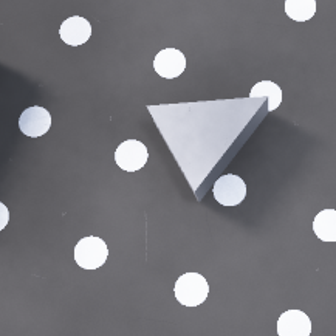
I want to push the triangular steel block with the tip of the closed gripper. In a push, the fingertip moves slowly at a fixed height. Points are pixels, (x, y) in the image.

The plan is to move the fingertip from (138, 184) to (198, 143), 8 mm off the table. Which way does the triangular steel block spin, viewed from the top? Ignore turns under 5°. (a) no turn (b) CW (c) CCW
a
